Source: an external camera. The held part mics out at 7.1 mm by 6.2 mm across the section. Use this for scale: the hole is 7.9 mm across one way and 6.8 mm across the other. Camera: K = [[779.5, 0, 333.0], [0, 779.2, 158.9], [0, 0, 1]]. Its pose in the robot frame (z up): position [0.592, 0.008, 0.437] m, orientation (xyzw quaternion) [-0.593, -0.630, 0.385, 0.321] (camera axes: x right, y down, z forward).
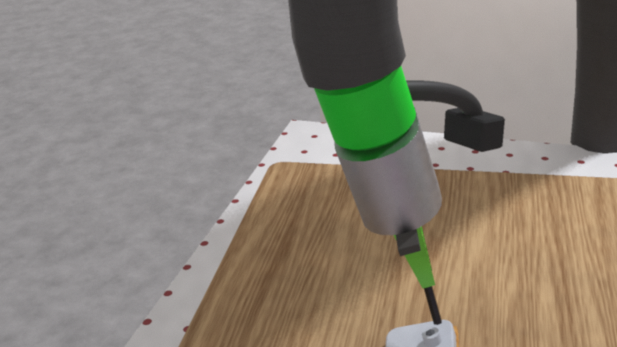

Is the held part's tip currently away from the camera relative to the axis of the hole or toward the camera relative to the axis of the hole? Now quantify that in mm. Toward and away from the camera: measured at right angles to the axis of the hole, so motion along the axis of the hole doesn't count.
away, 2.6 mm
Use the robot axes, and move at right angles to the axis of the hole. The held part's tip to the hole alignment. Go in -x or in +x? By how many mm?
+x, 4.1 mm
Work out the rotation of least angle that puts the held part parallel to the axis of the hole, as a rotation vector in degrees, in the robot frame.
[0, 14, 4]
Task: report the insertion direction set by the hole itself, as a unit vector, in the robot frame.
[0.00, 0.26, -0.97]
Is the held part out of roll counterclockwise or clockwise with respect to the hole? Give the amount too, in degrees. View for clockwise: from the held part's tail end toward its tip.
Hard to tell from this view: probably between 13.0° clockwise and 23.0° counterclockwise. I'd look again from closer, or from another side.
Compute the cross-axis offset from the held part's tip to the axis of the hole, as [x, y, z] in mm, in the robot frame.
[4.1, -6.9, -1.8]
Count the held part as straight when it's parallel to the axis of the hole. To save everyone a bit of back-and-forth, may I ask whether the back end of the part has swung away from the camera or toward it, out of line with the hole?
Away
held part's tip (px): [438, 323]
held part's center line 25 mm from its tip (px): [429, 293]
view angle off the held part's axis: 64.1°
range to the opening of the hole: 60.4 cm
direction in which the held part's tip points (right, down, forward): [0.28, 0.94, 0.22]
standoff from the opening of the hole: 4.1 mm
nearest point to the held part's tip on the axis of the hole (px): [428, 328]
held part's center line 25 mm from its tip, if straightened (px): [429, 298]
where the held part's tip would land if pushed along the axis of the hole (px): [439, 327]
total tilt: 14.9°
